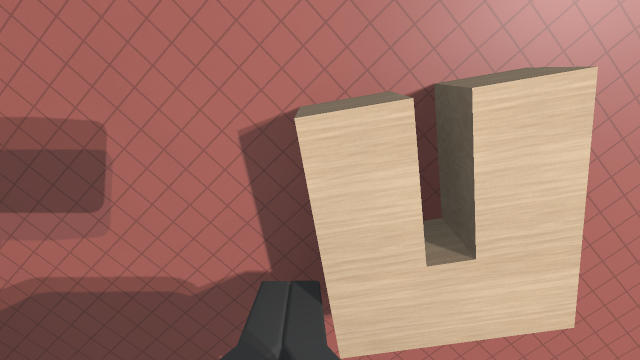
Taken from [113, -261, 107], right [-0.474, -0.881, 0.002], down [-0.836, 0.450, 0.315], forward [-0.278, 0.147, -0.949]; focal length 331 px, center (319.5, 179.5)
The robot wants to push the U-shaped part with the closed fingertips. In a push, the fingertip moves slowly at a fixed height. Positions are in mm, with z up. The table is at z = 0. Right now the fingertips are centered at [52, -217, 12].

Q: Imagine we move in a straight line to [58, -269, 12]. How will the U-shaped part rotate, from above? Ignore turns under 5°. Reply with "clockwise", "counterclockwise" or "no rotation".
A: no rotation

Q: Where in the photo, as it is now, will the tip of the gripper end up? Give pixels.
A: [422, 220]

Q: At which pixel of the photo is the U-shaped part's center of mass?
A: [433, 219]
